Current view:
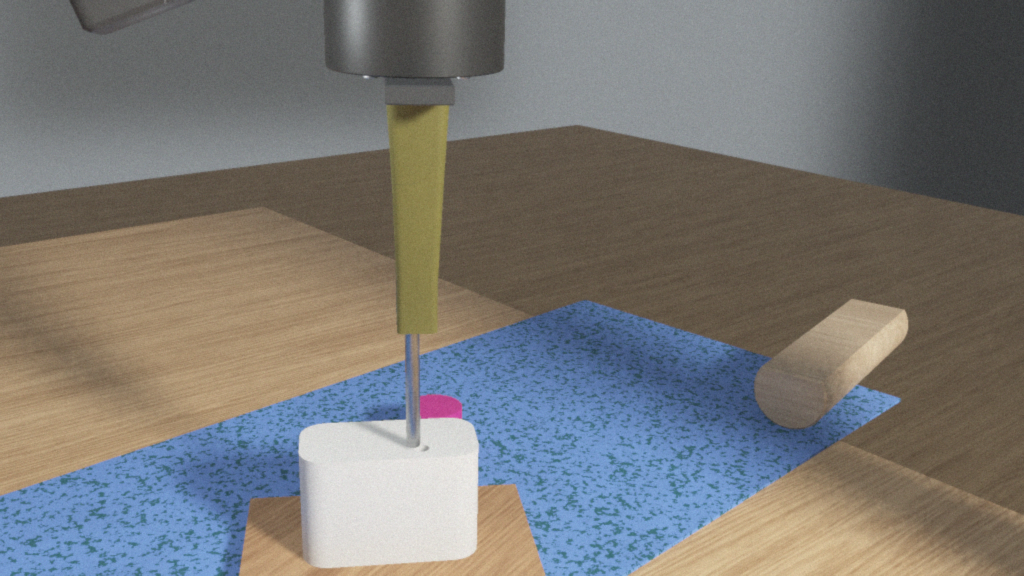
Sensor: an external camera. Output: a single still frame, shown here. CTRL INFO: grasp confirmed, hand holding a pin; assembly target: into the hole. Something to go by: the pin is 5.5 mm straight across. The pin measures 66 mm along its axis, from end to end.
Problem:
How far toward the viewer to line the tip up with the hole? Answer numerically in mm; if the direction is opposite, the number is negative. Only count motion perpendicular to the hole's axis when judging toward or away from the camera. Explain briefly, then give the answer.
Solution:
Tip at (413, 443), hole at (421, 448)
Gap along the axis ≈ 1.6 mm
Pushed straight in, it lands at (413, 447)
Its miss has a component of 0.9 px away from the viewer
Scale that way ≈ 1.15 px/mm
Offset = 0.9 / 1.15 = 0.8 mm
Answer: +0.8
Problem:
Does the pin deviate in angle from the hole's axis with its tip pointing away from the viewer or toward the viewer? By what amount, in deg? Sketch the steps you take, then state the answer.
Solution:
If it were straight, the pin would be seen about 64° from end-on
It's seen about 52° from end-on
Its upper end leans 64 - 52 = 12° toward the viewer, so its tip points away from the viewer
Answer: Away, 12°
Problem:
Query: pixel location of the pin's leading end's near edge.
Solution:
(413, 448)
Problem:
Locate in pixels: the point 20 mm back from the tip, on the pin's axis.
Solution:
(412, 402)
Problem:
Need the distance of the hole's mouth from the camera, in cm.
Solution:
42.9 cm
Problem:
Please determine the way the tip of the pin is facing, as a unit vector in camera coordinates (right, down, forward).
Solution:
[-0.04, 0.87, 0.49]
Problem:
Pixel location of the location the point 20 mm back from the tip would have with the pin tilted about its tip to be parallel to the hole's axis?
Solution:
(413, 397)
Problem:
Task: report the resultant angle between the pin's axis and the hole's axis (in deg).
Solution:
11°
